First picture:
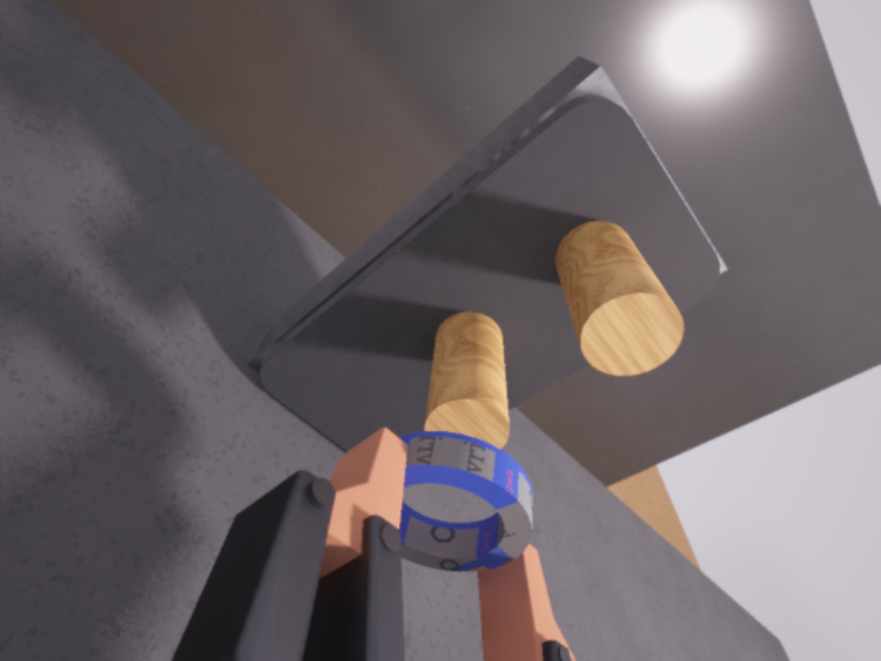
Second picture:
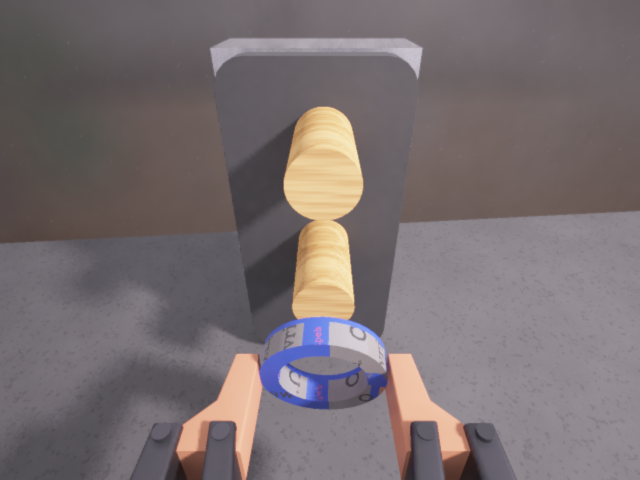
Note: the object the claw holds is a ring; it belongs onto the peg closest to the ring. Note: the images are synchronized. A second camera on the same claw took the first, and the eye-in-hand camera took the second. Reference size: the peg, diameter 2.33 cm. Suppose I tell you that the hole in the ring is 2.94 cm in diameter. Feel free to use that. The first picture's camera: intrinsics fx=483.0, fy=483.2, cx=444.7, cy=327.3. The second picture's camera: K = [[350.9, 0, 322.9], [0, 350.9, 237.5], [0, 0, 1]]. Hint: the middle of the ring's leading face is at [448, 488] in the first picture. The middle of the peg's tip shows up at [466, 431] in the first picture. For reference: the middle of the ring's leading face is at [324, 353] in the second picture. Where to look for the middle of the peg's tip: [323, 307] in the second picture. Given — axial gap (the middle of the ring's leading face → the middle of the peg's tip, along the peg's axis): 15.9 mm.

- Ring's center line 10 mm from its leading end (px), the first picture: [442, 523]
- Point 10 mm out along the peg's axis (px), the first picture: [466, 459]
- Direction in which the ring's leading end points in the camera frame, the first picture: [0.15, -0.57, 0.81]
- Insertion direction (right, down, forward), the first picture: [0.06, -0.55, 0.83]
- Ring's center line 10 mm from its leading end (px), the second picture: [323, 380]
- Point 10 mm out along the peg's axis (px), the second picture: [323, 328]
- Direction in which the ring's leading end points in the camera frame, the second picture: [0.04, -0.64, 0.76]
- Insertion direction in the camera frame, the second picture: [0.00, -0.57, 0.82]
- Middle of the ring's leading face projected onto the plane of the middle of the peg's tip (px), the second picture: [324, 318]
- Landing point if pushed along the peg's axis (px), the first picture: [451, 441]
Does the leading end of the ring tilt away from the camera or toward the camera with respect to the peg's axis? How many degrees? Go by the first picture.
Toward, 2°
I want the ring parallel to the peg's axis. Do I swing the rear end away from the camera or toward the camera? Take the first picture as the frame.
Toward
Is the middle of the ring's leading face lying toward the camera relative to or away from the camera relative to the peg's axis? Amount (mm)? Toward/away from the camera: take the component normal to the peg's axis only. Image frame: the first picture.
Away, 4.2 mm
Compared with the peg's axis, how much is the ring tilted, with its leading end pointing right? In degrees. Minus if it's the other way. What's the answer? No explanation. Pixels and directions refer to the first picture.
6
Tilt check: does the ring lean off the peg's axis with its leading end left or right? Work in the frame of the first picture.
Right
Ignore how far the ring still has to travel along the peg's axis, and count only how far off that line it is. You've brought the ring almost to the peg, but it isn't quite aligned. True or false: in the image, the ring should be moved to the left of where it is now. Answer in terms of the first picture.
False
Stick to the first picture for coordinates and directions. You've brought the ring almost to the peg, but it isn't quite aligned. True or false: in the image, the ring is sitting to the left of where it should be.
True
